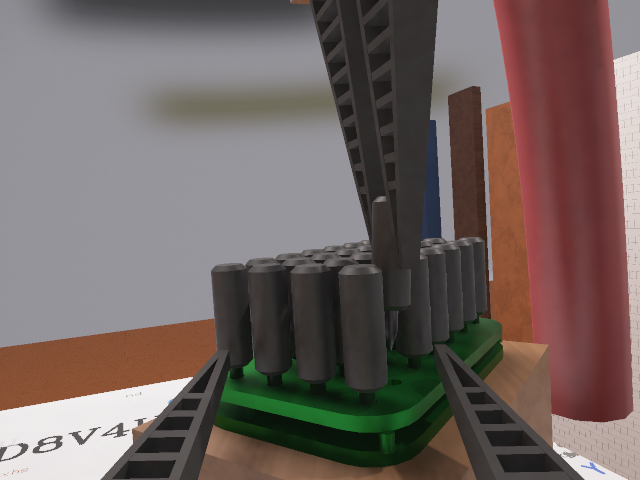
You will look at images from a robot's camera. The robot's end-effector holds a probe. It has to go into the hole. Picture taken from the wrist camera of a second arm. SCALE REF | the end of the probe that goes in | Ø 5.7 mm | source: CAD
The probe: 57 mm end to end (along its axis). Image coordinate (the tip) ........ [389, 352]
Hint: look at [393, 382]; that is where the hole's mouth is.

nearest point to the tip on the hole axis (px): [391, 351]
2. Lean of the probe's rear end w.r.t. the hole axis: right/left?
right
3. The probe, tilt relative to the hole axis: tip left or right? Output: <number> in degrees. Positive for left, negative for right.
4.0
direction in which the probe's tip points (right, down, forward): [-0.01, 1.00, 0.03]
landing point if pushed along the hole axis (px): [391, 382]
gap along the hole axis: 11 mm
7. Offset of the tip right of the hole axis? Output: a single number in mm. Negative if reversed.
-1
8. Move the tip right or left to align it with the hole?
right
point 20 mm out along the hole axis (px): [390, 329]
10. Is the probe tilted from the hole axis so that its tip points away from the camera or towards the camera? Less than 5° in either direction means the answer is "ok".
ok
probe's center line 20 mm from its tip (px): [390, 298]
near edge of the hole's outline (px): [393, 385]
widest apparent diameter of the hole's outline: 17 px
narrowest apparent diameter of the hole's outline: 6 px
